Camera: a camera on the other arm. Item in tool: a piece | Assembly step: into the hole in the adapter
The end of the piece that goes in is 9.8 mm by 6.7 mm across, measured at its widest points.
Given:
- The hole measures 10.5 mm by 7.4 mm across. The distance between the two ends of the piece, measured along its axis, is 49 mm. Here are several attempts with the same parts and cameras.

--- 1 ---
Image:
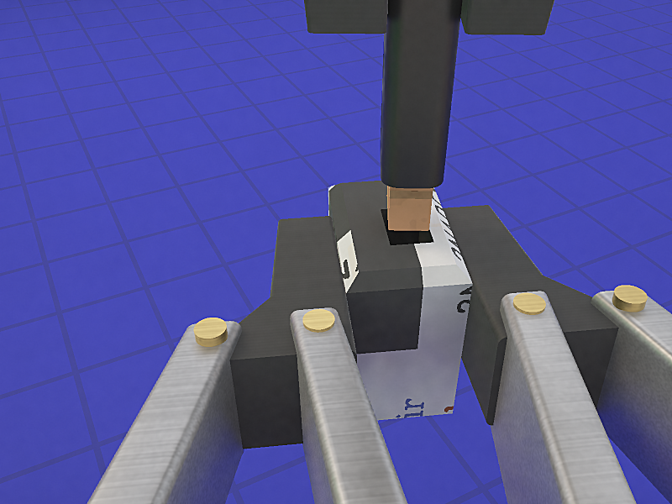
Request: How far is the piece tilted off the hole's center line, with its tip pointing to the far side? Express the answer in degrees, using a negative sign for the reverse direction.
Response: 0
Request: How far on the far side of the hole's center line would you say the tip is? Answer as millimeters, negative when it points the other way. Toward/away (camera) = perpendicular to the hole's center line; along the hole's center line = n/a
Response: 0.0
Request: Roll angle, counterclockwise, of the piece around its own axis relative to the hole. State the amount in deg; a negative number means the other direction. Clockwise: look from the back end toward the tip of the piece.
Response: -8
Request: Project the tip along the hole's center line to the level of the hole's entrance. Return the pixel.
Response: [406, 225]

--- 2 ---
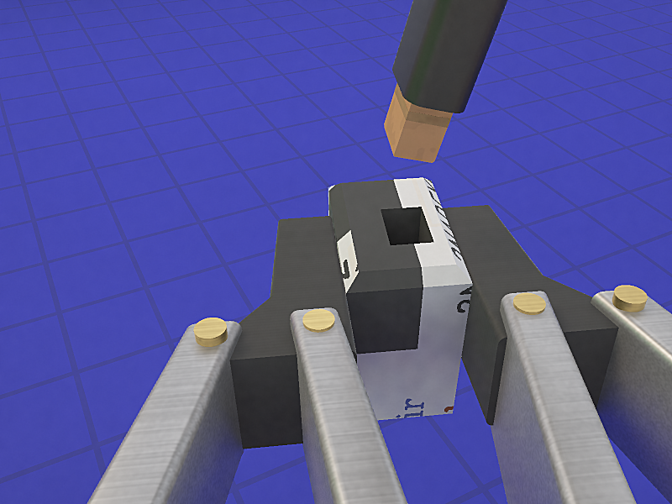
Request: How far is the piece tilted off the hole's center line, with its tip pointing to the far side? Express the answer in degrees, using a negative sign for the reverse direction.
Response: -3
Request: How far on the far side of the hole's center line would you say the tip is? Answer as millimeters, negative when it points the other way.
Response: 2.3
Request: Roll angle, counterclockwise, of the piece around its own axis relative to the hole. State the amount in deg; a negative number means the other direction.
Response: 0
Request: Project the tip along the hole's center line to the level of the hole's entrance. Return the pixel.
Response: [403, 217]

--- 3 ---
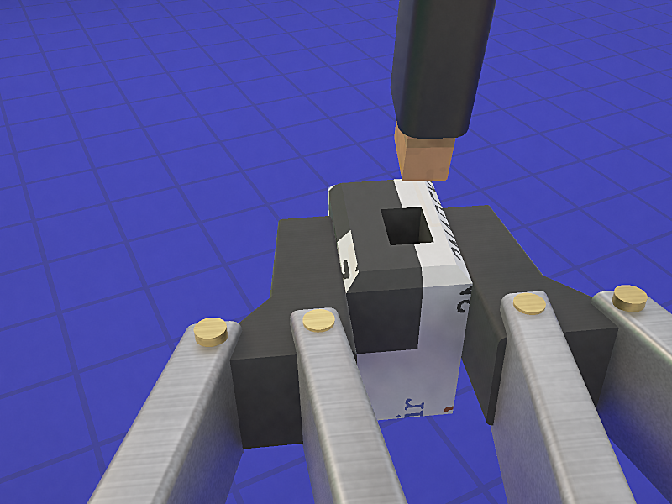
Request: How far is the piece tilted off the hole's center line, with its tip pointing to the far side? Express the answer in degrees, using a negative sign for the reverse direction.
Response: 9
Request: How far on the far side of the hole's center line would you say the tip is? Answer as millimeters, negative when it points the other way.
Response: -4.3
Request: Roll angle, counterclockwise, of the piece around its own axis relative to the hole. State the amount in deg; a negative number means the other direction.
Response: -2
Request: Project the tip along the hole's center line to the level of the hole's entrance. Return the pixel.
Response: [413, 241]

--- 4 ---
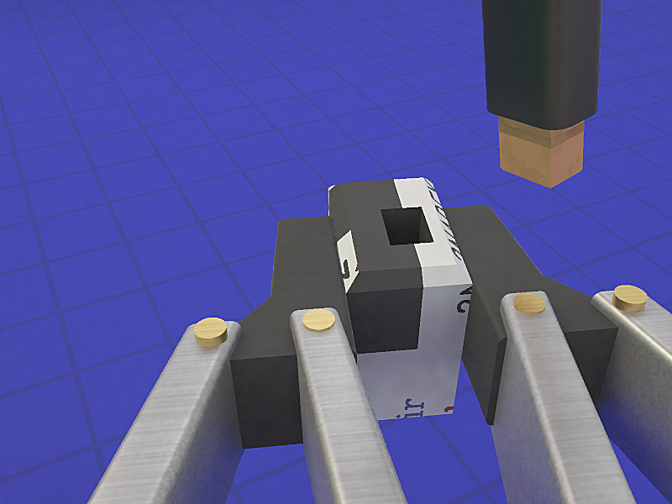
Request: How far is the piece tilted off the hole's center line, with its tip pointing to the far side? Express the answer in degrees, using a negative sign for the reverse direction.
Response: -3
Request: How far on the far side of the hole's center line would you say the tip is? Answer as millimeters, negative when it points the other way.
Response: -1.7
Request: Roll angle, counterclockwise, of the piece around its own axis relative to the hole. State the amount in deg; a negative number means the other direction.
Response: 28
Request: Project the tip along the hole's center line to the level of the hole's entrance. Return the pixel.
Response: [524, 246]

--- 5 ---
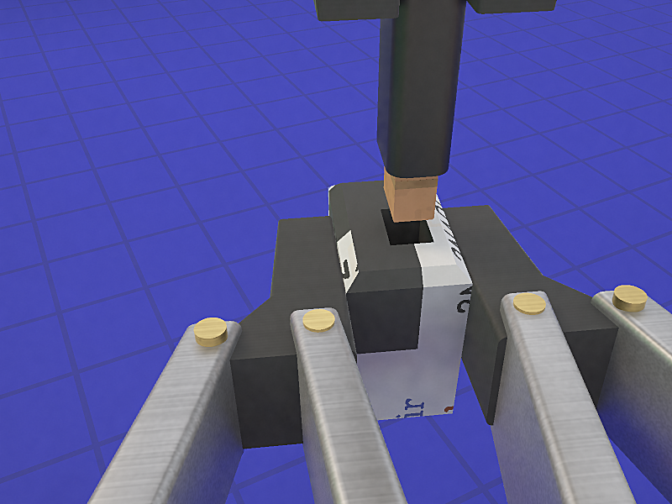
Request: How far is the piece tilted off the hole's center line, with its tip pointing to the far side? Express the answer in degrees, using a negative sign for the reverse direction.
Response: 0
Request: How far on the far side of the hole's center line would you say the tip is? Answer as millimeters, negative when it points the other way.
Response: 0.0
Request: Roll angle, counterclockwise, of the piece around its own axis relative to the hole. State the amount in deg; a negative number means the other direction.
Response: 0
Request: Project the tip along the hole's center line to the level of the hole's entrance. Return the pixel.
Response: [406, 225]

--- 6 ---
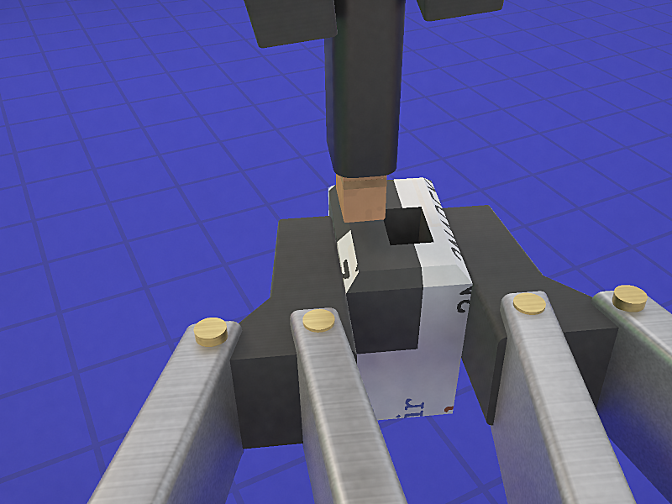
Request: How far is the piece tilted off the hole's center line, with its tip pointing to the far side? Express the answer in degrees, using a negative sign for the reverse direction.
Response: 0
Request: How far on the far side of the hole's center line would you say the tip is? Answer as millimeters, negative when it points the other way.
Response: -1.4
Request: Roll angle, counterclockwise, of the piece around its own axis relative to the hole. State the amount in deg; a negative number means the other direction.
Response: 1
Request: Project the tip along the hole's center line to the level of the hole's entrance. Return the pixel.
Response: [359, 228]
